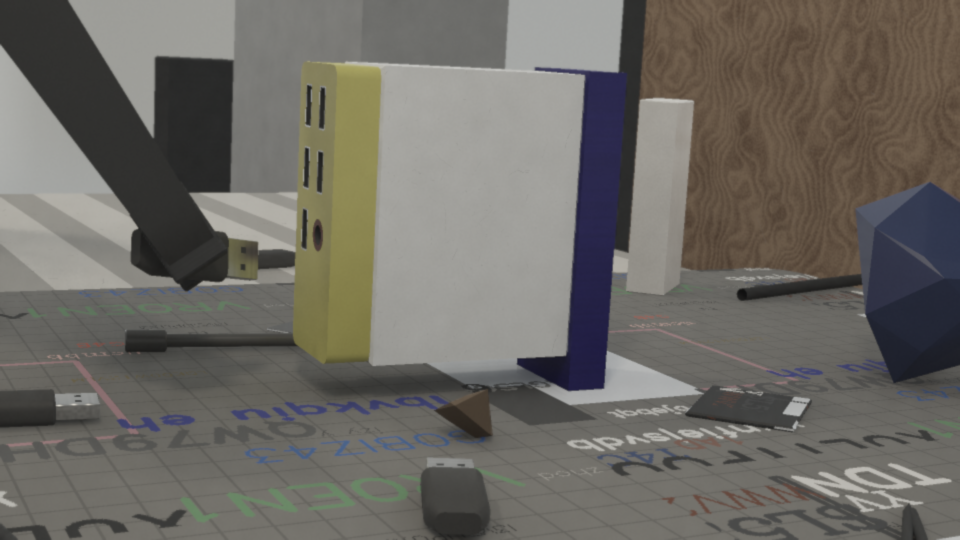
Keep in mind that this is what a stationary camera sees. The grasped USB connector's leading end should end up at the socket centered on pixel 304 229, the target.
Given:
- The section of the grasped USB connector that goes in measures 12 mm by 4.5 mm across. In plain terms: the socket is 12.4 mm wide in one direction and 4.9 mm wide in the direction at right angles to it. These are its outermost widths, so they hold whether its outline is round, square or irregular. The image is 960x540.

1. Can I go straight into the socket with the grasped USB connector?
No. Tilt the grasped USB connector's rear end 7 degrees toward the bottom of the picture and 19 degrees to the far side, pivoting on its tip. Roll it 16 degrees clockwise, as seen from its rear end. Move the grasped USB connector 9.9 mm toward the top of the picture and 1.1 mm to the near side. Then slide it straight in.
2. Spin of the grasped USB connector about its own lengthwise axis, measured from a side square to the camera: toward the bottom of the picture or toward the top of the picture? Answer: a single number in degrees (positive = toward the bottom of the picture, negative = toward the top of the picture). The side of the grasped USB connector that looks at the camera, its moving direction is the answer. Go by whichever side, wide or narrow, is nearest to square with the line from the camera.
-10
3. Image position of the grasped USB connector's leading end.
(254, 261)
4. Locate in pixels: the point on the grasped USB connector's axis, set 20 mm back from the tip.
(199, 254)
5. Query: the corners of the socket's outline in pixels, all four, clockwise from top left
(303, 208), (307, 210), (306, 249), (301, 247)
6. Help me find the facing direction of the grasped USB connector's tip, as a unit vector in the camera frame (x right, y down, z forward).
[0.71, 0.09, 0.70]
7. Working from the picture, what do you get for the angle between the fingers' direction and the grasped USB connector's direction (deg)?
61
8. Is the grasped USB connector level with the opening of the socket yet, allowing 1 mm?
No
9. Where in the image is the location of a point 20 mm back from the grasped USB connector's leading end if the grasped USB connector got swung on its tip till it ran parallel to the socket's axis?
(190, 262)
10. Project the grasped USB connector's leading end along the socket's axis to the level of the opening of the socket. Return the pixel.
(304, 260)
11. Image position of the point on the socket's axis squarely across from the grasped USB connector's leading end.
(254, 229)
